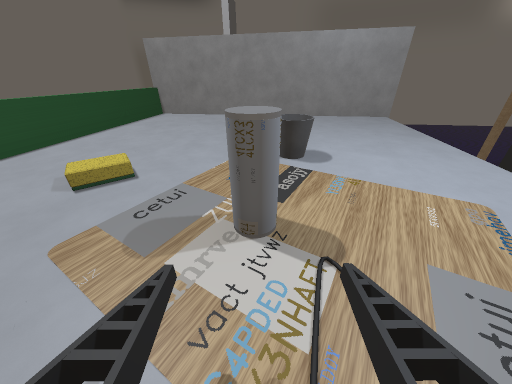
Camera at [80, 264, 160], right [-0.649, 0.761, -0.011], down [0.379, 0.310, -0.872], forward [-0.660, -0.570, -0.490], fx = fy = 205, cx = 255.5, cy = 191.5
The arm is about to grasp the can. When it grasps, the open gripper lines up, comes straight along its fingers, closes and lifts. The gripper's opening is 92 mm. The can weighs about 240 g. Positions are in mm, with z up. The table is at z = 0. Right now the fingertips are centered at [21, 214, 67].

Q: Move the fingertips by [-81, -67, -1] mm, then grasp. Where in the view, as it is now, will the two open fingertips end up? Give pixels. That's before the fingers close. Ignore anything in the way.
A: [212, 185] and [304, 184]

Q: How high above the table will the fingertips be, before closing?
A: 66 mm

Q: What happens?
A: A finger catches its edge, and pushes it aside.

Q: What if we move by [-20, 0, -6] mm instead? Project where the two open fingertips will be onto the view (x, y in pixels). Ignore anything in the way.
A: [205, 257] and [351, 256]

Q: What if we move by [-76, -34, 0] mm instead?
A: [232, 196] and [335, 196]

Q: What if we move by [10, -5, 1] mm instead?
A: [153, 275] and [325, 274]

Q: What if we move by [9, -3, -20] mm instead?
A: [166, 300] and [324, 299]

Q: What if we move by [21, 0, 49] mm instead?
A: [96, 215] and [346, 213]

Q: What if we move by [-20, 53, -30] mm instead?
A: [272, 337] and [442, 336]

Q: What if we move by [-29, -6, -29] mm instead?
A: [215, 268] and [340, 268]

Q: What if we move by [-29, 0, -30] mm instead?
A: [220, 273] and [348, 272]
